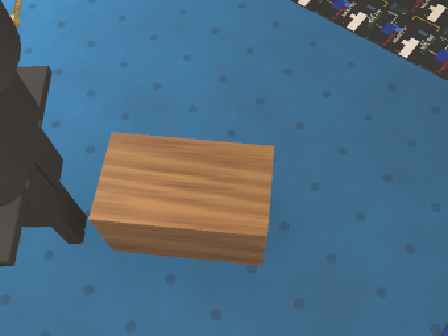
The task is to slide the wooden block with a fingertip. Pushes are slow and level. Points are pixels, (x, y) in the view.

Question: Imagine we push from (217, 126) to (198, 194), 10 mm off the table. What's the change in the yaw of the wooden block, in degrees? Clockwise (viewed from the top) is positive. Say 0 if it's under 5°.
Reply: 0

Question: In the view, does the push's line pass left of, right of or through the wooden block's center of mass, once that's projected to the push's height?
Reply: Through it

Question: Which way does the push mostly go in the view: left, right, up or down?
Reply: down
